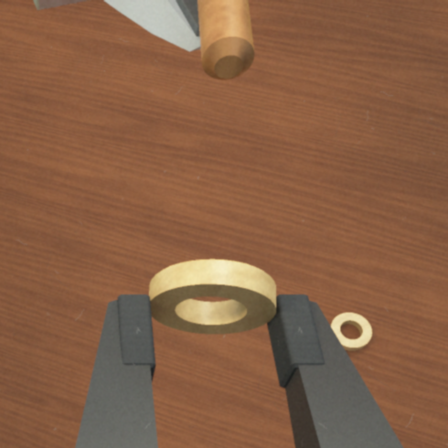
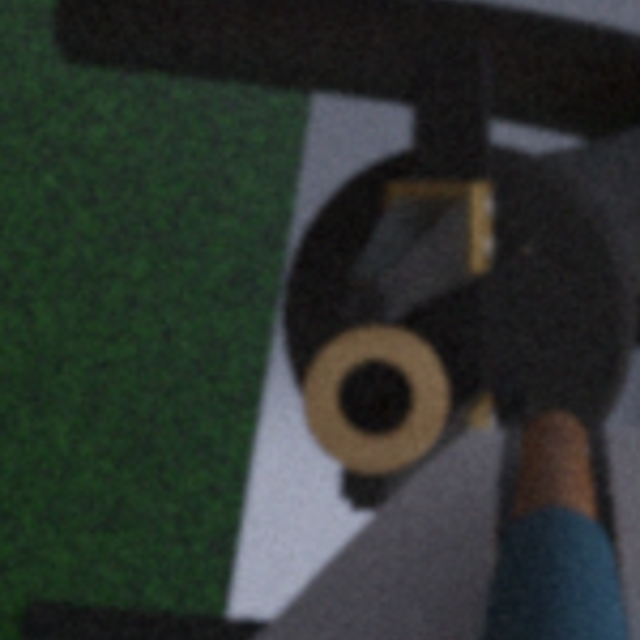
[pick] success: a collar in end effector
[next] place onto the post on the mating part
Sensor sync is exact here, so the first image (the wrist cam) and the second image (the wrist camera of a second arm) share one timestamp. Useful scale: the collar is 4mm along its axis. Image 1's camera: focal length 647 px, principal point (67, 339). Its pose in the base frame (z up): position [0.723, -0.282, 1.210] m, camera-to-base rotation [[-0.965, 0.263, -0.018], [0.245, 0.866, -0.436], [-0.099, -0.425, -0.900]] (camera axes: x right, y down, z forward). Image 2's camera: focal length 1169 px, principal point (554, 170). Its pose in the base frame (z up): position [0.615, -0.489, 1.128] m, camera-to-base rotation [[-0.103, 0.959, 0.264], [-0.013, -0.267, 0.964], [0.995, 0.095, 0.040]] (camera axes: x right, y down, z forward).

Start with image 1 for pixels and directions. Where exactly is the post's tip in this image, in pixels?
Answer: (228, 67)
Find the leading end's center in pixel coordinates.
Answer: (211, 287)
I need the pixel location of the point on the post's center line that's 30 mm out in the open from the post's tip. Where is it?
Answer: (244, 227)
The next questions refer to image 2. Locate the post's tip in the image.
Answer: (554, 439)
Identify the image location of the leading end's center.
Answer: (374, 399)
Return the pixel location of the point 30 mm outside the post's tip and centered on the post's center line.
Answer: (554, 399)
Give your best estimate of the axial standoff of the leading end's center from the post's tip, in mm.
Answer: 22.6 mm
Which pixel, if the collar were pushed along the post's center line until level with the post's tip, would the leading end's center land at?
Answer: (347, 429)
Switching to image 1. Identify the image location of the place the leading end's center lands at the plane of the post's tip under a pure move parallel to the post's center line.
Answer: (204, 185)
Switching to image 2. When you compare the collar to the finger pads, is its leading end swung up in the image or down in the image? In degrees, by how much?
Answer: Hard to tell from this view: probably between 19 degrees up and 15 degrees down. A closer look or another angle would help.
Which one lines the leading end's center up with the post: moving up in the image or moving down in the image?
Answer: down
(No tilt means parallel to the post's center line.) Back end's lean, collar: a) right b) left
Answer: b
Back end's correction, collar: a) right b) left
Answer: a
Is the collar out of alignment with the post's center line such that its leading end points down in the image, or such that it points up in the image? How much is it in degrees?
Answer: up, 3 degrees
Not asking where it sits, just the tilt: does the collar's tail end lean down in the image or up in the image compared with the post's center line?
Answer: down
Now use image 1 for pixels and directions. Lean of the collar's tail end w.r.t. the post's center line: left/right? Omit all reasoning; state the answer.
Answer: left
